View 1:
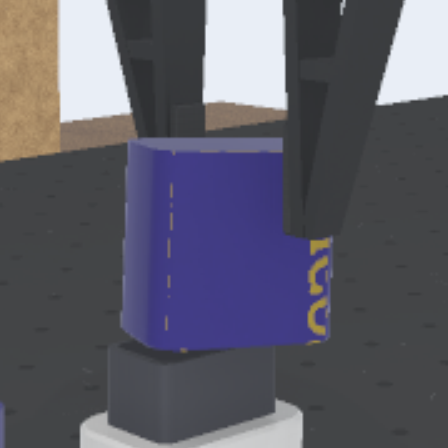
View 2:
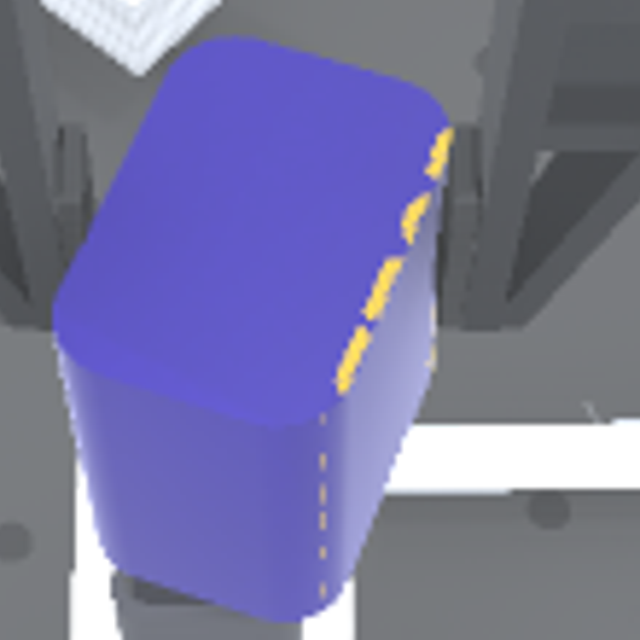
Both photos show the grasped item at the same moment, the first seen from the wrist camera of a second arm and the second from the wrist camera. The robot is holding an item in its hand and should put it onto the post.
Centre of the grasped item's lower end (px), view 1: (224, 333)
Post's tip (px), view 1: (192, 341)
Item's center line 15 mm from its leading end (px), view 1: (228, 221)
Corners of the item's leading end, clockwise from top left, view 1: (113, 325), (286, 316), (339, 342), (155, 353)
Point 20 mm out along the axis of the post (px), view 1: (192, 193)
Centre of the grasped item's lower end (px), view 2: (266, 444)
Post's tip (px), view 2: (208, 483)
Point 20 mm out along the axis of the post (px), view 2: (200, 338)
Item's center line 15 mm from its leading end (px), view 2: (260, 322)
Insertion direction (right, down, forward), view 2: [0.00, 0.35, 0.94]
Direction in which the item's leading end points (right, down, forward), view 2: [0.02, 0.41, 0.91]
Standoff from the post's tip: 1.4 mm
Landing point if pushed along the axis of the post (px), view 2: (266, 454)
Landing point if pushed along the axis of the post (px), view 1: (224, 343)
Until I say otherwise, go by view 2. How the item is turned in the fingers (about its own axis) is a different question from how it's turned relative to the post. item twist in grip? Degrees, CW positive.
+20.7°
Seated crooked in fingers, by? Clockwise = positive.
+20.7°
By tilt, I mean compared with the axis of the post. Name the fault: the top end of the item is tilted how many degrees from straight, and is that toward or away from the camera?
3.8 degrees away from the camera
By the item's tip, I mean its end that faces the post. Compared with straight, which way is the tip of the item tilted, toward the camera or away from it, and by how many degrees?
Toward the camera, 3.8°
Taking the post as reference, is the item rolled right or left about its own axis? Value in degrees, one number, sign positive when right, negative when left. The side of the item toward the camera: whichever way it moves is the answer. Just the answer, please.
-20.7
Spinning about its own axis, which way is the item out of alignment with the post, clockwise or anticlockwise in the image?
It's out clockwise.
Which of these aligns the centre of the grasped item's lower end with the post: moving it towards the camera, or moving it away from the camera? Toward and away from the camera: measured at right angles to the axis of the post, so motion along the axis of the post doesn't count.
Towards
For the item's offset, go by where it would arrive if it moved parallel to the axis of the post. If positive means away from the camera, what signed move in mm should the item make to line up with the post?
-2.1 mm
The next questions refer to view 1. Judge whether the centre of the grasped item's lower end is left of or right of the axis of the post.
Right
